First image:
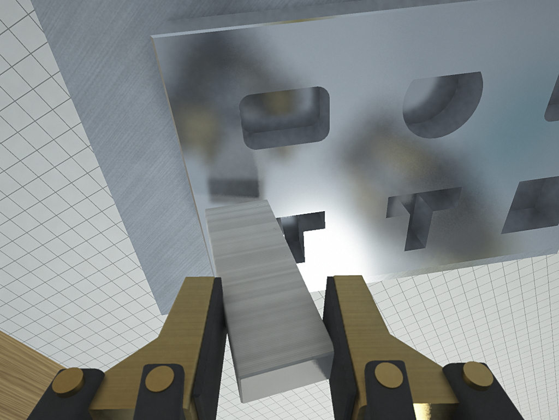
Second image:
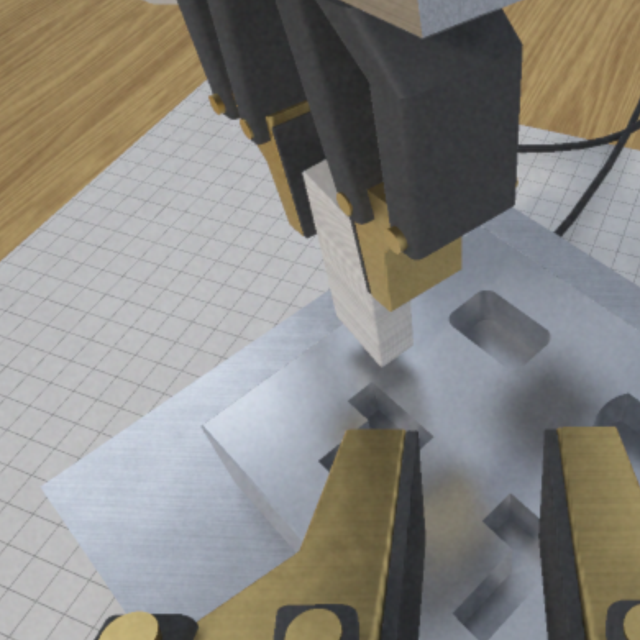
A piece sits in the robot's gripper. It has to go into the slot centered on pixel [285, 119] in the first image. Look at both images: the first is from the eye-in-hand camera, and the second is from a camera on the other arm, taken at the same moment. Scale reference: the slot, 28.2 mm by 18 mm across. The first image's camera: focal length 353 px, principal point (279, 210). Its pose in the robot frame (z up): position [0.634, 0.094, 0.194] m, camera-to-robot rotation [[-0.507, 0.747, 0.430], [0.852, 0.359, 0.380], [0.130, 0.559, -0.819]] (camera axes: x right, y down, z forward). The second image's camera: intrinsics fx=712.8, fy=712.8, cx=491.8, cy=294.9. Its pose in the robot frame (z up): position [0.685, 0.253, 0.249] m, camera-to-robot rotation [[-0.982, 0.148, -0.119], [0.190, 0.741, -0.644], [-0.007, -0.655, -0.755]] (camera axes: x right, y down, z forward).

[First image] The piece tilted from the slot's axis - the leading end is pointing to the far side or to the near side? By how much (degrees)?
3.7 degrees to the near side
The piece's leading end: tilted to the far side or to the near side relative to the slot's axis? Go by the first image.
Near side
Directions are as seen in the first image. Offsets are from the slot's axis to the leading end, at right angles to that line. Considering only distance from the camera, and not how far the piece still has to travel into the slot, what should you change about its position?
Move it closer to the camera
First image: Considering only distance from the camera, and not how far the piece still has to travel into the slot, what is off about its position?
It is too far from the camera
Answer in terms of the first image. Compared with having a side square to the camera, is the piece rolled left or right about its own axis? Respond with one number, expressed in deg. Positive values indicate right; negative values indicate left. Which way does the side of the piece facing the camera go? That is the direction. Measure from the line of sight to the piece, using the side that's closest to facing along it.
+10.6
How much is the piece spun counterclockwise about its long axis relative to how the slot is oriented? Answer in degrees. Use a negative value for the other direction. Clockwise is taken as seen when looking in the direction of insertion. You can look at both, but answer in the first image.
-4.9
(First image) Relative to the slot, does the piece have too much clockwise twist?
Yes.
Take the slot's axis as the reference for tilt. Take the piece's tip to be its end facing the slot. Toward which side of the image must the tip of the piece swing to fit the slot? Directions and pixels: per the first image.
Right
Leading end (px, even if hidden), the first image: (237, 216)
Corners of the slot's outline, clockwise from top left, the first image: (237, 96), (329, 84), (329, 140), (245, 151)
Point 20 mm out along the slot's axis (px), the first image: (296, 145)
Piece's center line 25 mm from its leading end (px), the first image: (253, 268)
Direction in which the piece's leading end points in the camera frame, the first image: [-0.28, -0.58, 0.77]
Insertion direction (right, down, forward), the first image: [-0.13, -0.56, 0.82]
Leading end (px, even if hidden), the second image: (374, 330)
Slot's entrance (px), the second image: (499, 327)
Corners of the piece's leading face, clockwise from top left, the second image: (338, 315), (368, 296), (412, 345), (382, 366)
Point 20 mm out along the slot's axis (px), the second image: (499, 281)
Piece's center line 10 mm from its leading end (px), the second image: (371, 311)
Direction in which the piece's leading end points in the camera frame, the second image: [-0.06, 0.54, 0.84]
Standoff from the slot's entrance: 8.0 mm
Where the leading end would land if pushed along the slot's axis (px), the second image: (378, 347)
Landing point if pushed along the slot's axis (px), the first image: (236, 203)
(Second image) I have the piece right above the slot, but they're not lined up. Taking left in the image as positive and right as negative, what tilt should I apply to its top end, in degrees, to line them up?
2.8°
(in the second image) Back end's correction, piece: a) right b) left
b
